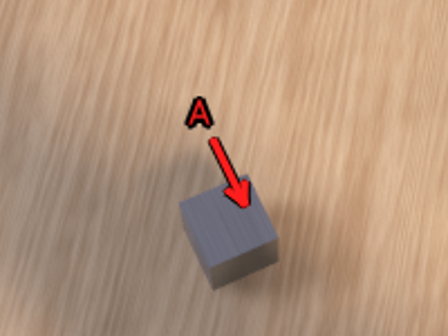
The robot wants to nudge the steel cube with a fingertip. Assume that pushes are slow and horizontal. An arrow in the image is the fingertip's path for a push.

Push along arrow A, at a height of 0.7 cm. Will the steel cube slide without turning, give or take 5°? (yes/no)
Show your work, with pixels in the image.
The push goes from [213, 140] to [244, 203].
In the image, it goes mostly down.
The center of mass is at [229, 232]. Projected to the push's height, it's at [230, 237].
The push's line passes right of the center of mass.
Pushing down, right of the center of mass, turns it clockwise.
Answer: no
